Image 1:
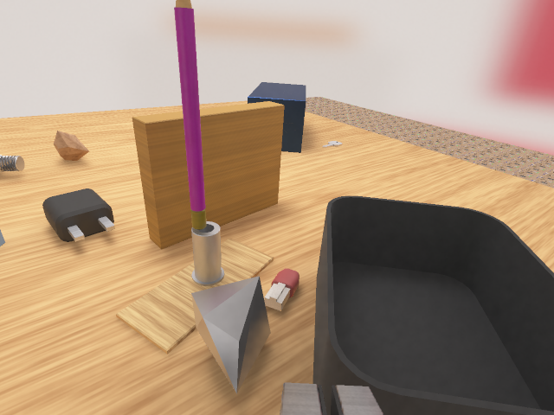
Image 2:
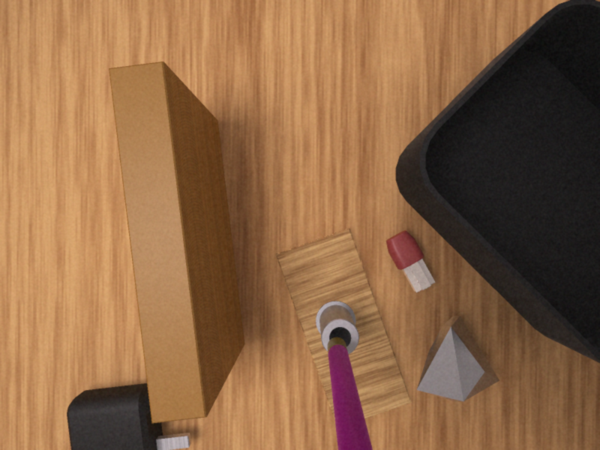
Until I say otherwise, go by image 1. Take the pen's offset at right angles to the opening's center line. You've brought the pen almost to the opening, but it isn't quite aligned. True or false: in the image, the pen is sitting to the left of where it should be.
True
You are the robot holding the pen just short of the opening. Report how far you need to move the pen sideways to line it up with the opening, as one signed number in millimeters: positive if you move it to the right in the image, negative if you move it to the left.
+4 mm
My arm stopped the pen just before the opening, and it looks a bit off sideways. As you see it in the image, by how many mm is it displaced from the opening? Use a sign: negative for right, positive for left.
+4 mm
